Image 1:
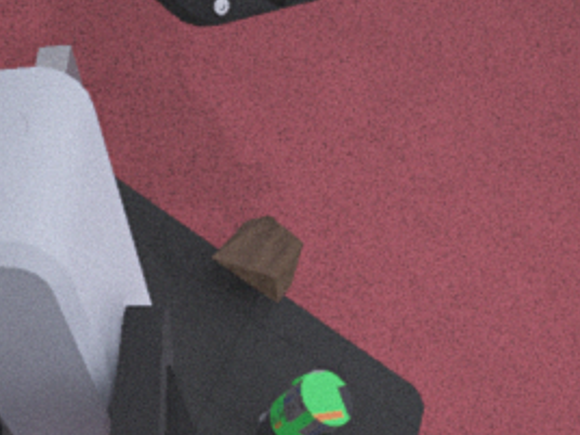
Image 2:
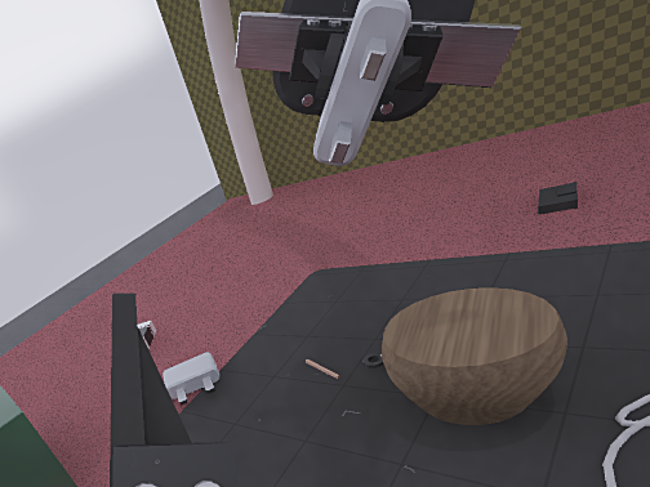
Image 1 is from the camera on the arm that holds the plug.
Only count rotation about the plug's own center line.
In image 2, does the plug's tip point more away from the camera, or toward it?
Toward
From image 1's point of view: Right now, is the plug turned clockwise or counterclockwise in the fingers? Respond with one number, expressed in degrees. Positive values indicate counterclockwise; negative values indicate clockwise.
5
